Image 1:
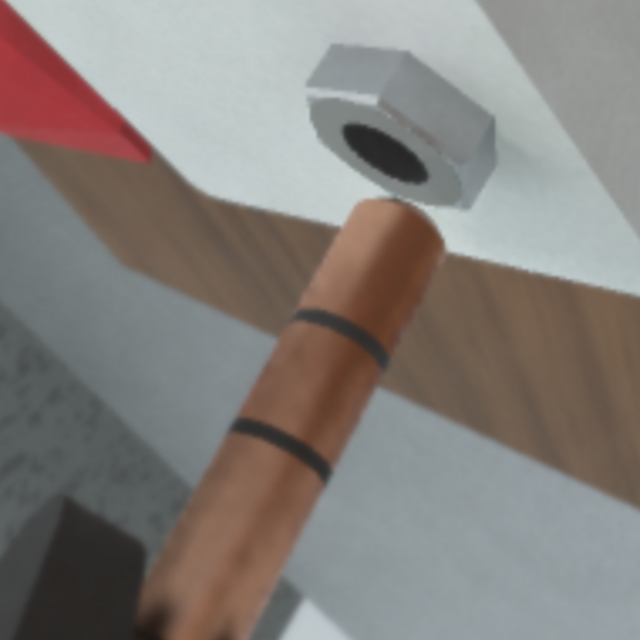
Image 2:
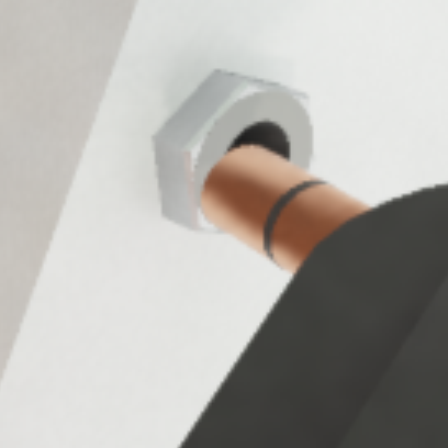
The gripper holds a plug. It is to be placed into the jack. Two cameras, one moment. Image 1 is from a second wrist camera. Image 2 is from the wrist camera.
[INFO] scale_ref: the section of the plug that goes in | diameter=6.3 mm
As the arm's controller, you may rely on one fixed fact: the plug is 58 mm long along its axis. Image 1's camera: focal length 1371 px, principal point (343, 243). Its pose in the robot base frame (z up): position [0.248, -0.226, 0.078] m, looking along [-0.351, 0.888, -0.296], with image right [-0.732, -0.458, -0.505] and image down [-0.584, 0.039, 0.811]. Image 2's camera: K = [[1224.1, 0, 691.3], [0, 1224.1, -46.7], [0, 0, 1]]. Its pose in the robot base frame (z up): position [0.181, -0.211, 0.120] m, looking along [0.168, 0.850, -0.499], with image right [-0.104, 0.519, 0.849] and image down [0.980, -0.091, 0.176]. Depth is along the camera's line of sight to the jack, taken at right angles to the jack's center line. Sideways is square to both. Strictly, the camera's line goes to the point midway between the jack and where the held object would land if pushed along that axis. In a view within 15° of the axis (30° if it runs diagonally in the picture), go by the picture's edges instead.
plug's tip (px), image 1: (405, 219)
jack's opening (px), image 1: (385, 153)
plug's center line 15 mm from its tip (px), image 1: (294, 426)
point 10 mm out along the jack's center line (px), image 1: (307, 277)
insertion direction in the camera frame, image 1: [0.50, -0.81, 0.30]
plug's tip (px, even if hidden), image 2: (235, 183)
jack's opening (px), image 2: (256, 161)
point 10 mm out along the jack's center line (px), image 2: (344, 195)
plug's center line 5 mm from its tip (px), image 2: (272, 205)
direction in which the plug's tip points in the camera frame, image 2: [-0.76, -0.20, 0.62]
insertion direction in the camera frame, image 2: [-0.85, -0.18, 0.50]
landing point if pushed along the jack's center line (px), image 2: (191, 165)
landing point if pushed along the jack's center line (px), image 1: (444, 155)

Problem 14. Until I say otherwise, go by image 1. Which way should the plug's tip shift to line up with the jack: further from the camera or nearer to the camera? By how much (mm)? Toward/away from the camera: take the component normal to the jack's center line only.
5.2 mm further

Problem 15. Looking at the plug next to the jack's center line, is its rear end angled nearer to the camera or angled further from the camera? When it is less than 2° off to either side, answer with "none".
nearer

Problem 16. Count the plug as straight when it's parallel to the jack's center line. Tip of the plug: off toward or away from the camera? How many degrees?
Away, 8.0°

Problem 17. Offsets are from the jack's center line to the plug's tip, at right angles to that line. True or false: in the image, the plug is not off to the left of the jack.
True

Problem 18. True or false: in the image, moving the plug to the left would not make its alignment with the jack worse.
True

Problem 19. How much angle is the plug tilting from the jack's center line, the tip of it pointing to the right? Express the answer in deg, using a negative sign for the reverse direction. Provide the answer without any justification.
-2.6

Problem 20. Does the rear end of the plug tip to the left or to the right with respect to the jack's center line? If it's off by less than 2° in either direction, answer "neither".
right
